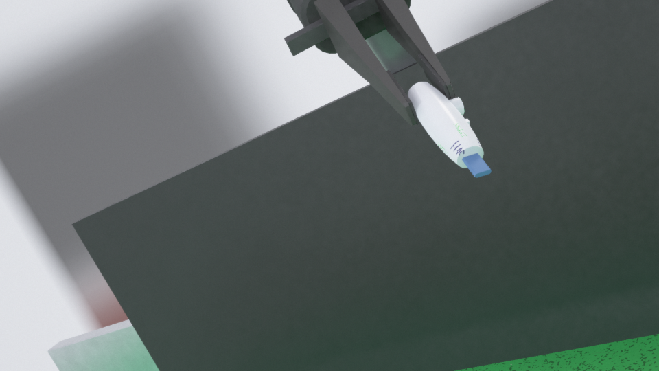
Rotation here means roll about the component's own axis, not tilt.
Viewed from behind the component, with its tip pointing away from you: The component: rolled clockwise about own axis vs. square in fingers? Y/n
No
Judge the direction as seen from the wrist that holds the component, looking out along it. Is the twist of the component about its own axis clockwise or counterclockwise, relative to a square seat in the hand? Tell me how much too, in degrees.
Counterclockwise, 14°
